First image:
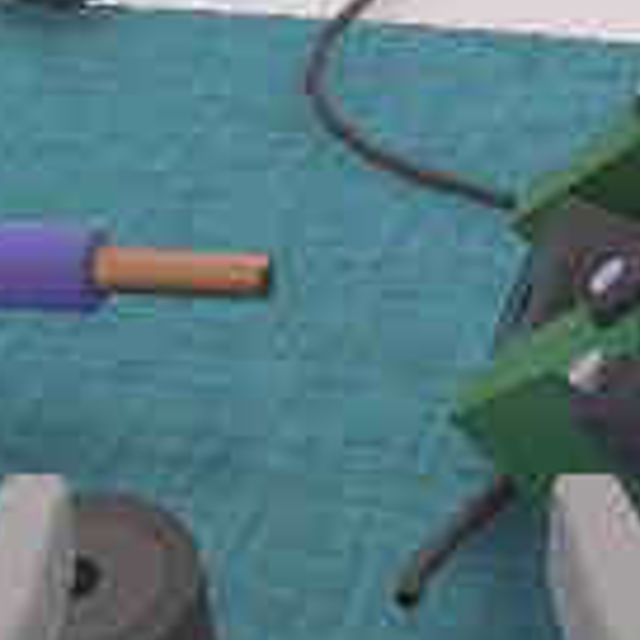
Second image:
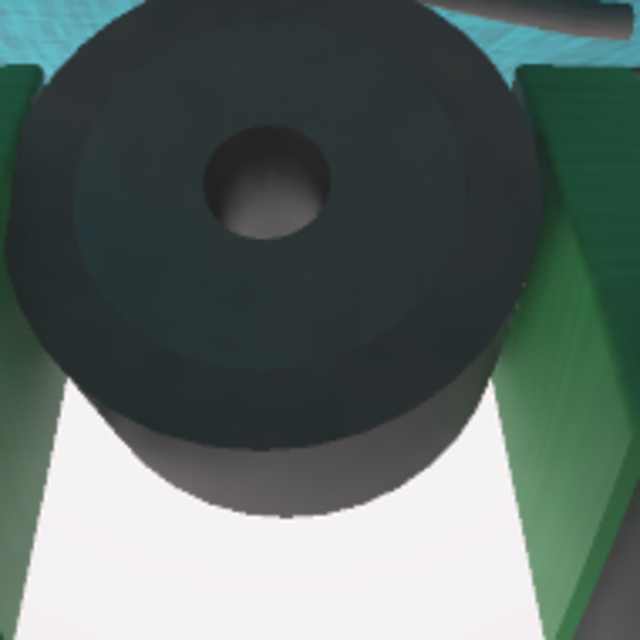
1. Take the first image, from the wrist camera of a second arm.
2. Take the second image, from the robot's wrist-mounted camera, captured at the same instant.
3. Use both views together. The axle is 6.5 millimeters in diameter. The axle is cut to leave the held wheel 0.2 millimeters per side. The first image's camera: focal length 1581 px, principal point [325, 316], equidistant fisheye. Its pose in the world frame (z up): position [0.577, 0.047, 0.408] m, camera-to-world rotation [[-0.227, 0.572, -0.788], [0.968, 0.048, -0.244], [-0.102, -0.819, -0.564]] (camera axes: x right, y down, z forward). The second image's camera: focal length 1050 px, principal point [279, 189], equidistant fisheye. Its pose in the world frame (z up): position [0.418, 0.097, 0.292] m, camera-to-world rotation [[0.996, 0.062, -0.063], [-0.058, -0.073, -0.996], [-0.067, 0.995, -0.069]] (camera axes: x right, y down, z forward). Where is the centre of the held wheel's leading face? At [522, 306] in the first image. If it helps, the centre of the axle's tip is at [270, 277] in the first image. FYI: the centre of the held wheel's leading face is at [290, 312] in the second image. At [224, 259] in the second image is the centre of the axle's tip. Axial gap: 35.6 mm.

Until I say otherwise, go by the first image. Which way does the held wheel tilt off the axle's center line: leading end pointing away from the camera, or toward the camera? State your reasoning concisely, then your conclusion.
If it were straight, the held wheel would be seen about 83° from end-on
It's seen about 99° from end-on
Its rear end leans 99 - 83 = 16° away from the camera, so its leading end points toward the camera
=> toward
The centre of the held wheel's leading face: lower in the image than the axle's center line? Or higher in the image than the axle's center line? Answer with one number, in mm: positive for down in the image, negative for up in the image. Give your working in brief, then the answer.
Leading end at [522, 306], axle at [270, 277]
Gap along the axis ≈ 35.6 mm
Pushed straight on, it lands at [250, 293]
Its miss has a component of 16.9 px down in the image
Scale that way ≈ 7.58 px/mm
Offset = 16.9 / 7.58 = 2.2 mm
=> +2.2
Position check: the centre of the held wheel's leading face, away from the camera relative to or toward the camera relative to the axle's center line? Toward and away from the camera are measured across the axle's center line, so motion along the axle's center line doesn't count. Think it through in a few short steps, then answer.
Leading end at [522, 306], axle at [270, 277]
Gap along the axis ≈ 35.6 mm
Pushed straight on, it lands at [250, 293]
Its miss has a component of 19.7 px toward the camera
Scale that way ≈ 2.14 px/mm
Offset = 19.7 / 2.14 = 9.2 mm
=> toward
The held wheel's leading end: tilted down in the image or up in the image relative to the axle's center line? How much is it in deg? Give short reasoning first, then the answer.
Leading end at [522, 306]
10 mm back along its center line: [595, 334]
If it were straight, that would be at [602, 310]
The difference has a component of 24.4 px down in the image
At about 8.05 px/mm, that's 24.4 / 8.05 = 3.0 mm
Its rear end leans asin(3.0 / 10) = 17° that way, so its leading end points up in the image
=> up, 17°
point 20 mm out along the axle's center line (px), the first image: [415, 284]
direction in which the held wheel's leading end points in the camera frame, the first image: [-0.94, -0.35, -0.04]
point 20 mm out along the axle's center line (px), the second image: [199, 257]
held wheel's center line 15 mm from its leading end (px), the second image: [273, 218]
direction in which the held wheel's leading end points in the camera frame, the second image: [0.07, 0.47, 0.88]
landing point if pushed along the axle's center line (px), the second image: [306, 297]
